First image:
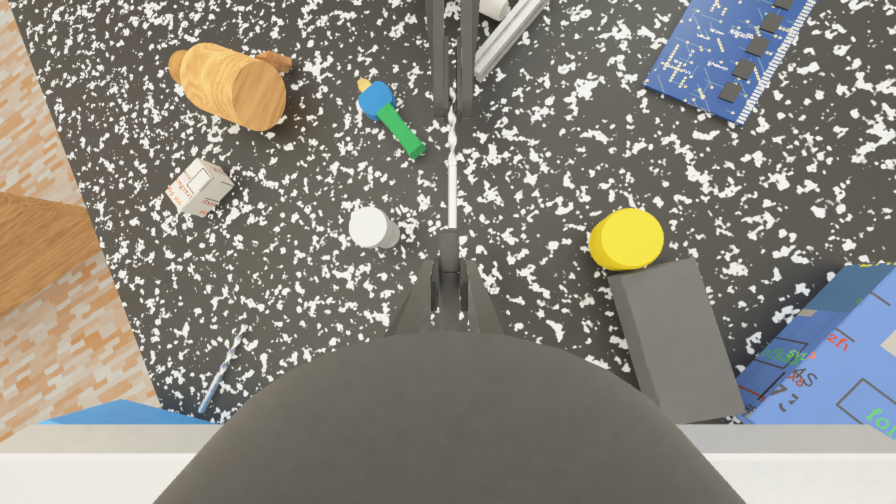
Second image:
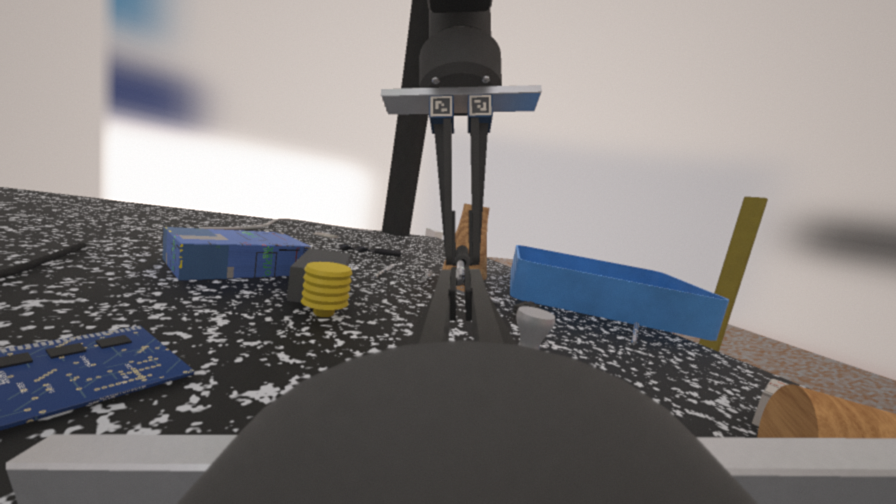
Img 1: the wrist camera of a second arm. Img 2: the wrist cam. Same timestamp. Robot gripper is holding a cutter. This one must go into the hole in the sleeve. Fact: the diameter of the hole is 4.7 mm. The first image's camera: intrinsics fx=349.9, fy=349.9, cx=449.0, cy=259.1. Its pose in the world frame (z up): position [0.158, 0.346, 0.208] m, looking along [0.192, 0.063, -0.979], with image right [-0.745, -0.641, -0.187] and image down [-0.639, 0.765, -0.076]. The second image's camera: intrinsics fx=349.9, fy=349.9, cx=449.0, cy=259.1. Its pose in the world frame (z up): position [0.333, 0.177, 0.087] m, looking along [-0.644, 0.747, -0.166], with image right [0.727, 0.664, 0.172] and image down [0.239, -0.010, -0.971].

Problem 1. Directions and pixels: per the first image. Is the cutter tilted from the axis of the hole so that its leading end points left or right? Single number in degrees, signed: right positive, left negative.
-0.2

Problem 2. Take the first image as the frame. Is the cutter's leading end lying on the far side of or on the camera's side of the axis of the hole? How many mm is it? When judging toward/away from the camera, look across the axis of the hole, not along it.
Far side, 0.2 mm

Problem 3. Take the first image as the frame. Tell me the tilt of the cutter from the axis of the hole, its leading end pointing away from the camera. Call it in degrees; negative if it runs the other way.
4.7

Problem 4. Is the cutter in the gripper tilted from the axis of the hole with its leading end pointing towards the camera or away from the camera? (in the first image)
Away

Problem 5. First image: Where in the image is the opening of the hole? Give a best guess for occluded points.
(449, 234)

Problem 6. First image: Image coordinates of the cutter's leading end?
(452, 229)

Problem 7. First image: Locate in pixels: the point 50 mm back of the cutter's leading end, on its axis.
(452, 122)

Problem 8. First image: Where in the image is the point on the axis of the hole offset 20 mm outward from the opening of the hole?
(449, 192)

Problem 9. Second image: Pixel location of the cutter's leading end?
(460, 263)

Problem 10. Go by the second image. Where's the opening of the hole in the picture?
(462, 262)

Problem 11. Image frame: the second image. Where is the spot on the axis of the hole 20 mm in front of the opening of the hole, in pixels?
(462, 269)

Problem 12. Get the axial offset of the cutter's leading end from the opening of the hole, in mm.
2.5 mm

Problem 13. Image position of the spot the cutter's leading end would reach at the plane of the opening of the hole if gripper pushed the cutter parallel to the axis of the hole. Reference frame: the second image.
(460, 262)

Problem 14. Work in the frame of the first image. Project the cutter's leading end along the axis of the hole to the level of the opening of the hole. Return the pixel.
(452, 234)
